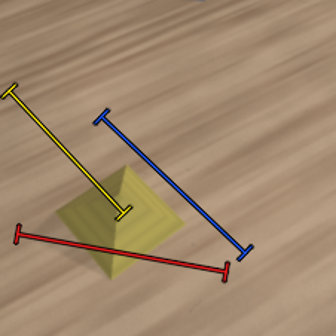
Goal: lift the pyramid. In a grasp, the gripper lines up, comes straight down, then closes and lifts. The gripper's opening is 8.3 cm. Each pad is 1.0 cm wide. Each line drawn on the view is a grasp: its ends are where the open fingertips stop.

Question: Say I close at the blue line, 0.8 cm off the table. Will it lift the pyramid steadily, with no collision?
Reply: No
